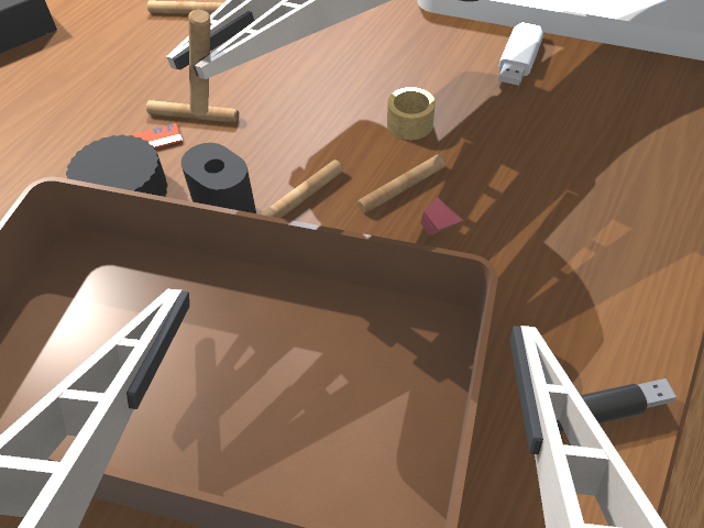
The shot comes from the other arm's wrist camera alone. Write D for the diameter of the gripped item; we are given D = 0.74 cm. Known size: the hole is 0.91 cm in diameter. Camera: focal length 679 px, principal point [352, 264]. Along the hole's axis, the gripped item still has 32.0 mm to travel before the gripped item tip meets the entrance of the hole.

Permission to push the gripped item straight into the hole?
No. Tilt the gripped item's top 9° left and 14° farther from the camera, pivoting on its lower end. Then slide it straight in.
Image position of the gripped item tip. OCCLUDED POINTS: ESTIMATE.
[199, 110]
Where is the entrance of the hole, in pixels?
[214, 166]
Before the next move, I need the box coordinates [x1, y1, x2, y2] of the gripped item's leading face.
[191, 104, 206, 115]
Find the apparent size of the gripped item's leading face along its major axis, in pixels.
15 px
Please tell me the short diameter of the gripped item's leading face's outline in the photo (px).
12 px
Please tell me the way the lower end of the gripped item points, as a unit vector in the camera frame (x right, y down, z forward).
[-0.20, 0.44, 0.88]
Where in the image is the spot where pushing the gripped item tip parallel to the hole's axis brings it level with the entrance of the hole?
[213, 166]
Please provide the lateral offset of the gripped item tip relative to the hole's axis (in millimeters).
0.5 mm
